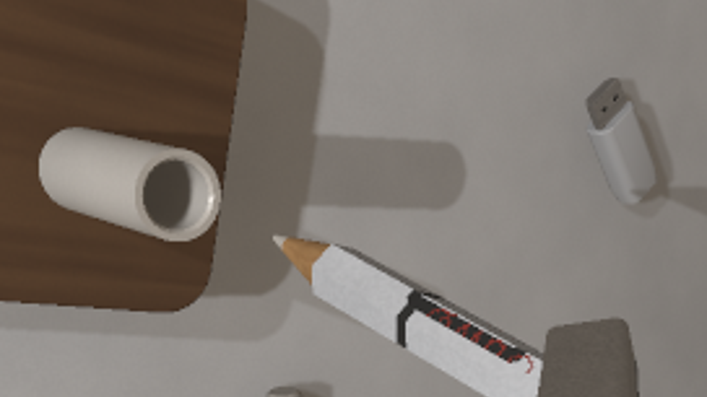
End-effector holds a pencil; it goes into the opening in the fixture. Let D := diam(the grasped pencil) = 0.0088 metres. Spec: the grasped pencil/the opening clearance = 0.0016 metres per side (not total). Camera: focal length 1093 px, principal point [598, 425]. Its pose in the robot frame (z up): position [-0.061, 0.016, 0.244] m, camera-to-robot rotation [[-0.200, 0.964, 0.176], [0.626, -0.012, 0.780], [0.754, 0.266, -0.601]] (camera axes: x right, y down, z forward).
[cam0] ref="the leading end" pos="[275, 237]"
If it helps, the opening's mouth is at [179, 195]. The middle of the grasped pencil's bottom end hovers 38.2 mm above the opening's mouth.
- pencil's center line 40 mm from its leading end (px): [476, 353]
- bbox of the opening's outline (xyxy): [145, 160, 210, 230]
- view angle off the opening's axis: 30°
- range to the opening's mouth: 20.5 cm
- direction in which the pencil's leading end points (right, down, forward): [-0.79, -0.45, 0.42]
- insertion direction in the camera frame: [-0.75, -0.27, 0.60]
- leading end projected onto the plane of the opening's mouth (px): [143, 200]
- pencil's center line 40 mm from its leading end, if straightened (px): [460, 289]
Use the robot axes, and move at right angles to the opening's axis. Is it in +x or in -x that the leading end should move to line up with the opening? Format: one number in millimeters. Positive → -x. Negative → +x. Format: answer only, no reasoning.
1.7
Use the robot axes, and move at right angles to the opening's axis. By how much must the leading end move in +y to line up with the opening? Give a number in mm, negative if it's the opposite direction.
6.2
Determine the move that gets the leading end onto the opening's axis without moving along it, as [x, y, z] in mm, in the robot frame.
[-1.7, 6.2, 0.0]
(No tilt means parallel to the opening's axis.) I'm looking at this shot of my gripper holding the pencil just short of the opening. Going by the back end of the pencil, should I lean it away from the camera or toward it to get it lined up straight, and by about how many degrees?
Toward the camera, 10°
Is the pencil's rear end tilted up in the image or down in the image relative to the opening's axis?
down
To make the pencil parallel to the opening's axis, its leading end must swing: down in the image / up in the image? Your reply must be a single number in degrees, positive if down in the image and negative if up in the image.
11
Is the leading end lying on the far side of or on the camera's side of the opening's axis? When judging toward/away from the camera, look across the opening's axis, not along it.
camera's side
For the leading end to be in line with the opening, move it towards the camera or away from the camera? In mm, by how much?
away, 6.0 mm
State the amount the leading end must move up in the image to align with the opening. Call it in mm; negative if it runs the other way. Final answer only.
2.3
